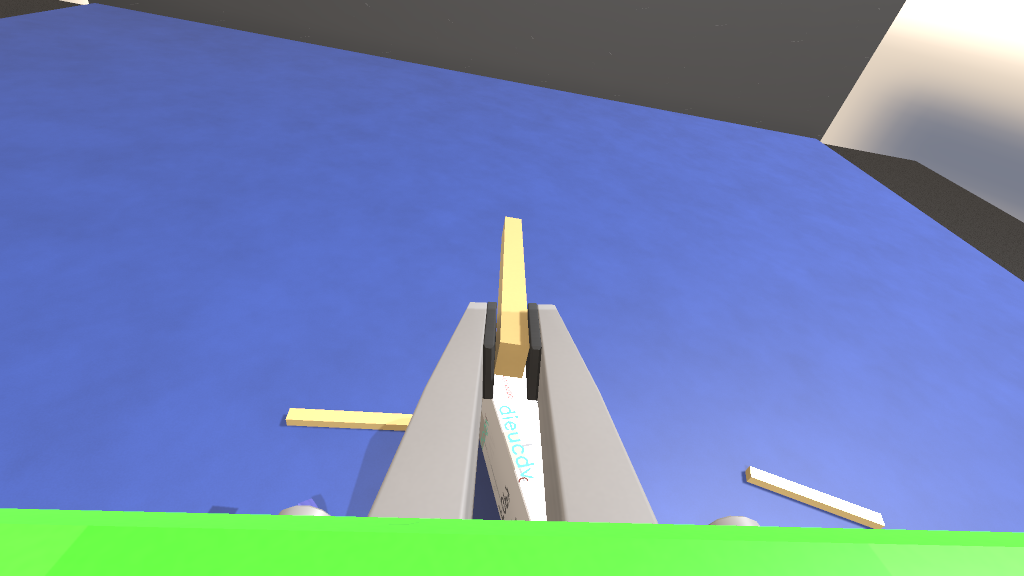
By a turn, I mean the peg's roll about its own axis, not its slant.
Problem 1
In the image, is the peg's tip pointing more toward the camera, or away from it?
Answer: Away
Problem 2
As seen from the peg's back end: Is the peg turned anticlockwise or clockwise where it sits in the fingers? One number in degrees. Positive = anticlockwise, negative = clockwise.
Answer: -8
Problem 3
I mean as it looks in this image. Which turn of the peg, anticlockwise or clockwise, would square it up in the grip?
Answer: Anticlockwise
